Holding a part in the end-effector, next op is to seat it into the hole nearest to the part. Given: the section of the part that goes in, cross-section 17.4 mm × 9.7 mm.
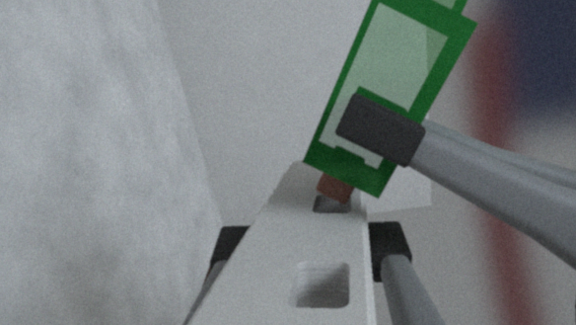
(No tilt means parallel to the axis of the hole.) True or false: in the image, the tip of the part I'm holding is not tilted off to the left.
False
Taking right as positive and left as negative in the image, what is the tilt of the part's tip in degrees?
-25°
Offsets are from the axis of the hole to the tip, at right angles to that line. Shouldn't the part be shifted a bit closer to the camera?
Yes
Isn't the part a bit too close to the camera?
No
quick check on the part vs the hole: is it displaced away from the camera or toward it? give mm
away from the camera, 2 mm
